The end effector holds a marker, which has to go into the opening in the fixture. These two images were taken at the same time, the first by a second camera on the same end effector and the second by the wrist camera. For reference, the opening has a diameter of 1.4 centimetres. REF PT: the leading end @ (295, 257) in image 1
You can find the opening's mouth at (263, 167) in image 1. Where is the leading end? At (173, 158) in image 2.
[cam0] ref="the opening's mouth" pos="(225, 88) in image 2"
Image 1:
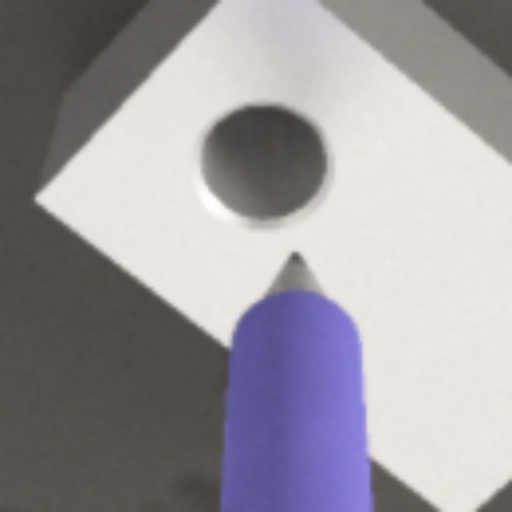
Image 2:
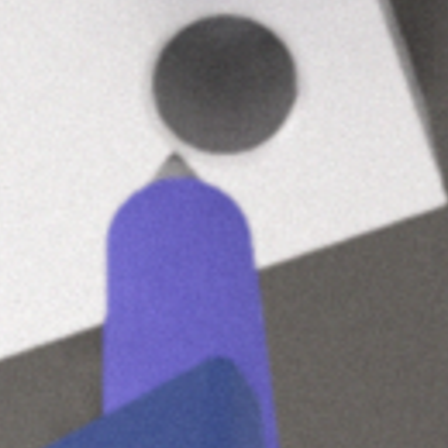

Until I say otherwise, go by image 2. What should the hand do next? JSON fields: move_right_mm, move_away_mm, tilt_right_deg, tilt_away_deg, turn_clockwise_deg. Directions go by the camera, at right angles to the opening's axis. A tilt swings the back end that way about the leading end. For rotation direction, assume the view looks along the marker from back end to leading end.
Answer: {"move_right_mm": 4.6, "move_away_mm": -1.8, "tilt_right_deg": -2, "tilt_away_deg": -2, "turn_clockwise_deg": 0}
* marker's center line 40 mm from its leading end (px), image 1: (296, 462)
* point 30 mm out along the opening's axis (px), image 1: (255, 304)
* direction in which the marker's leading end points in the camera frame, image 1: [0.03, -0.41, 0.91]
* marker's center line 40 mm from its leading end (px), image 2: (185, 353)
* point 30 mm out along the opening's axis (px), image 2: (226, 202)
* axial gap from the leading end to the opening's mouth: 14.4 mm
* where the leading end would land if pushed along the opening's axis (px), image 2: (176, 106)
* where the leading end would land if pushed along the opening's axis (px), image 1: (296, 194)
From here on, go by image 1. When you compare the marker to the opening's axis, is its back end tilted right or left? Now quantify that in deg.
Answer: right, 1°
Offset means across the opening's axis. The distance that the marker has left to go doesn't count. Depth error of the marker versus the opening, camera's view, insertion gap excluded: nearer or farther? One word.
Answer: farther
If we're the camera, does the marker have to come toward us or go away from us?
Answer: toward us
